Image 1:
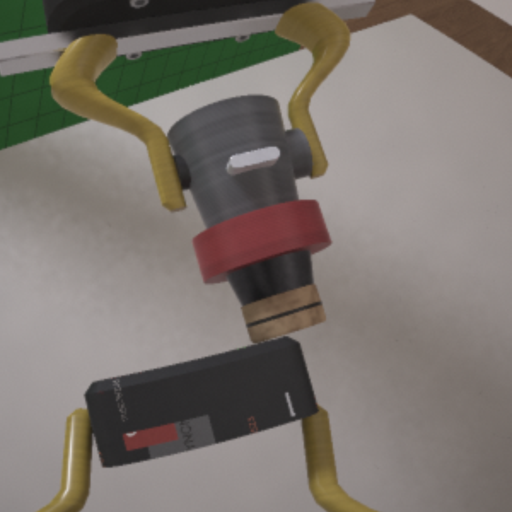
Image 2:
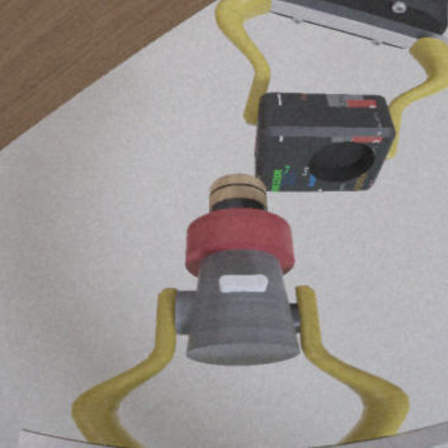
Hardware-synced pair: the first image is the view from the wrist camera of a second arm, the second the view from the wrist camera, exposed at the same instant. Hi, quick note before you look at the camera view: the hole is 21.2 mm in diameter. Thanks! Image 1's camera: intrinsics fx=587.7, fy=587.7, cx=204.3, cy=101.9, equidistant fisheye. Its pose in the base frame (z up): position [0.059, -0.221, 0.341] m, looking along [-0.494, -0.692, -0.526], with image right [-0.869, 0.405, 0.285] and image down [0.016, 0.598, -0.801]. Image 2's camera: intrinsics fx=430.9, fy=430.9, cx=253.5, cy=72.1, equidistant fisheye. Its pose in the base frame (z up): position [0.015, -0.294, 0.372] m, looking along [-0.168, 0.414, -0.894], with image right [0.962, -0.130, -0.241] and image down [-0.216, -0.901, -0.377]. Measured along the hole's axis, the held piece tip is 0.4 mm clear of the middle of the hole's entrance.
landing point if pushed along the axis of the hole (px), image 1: [290, 334]
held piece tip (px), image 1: [289, 332]
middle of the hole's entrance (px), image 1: [160, 367]
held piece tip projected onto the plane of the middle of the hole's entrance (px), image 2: [237, 188]
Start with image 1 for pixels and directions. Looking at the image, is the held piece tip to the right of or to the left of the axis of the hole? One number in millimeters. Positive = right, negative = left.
29.0
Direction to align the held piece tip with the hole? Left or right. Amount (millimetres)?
left, 29.0 mm
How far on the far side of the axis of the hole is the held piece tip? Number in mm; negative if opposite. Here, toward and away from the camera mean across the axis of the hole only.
19.4
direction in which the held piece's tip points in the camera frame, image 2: [-0.05, -0.65, 0.76]
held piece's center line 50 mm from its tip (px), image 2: [242, 338]
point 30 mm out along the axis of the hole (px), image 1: [127, 229]
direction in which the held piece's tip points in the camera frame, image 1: [0.27, 0.88, -0.39]
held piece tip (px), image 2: [237, 189]
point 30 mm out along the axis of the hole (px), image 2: [356, 249]
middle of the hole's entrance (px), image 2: [341, 163]
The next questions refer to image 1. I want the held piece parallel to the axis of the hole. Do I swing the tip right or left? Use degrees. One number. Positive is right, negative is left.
-1.5
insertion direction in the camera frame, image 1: [0.25, 0.88, -0.40]
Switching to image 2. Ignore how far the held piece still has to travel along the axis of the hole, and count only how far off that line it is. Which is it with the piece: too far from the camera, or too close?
Too far from the camera, 8.9 mm.
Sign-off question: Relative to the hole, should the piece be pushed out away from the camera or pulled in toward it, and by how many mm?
In toward the camera, 8.9 mm
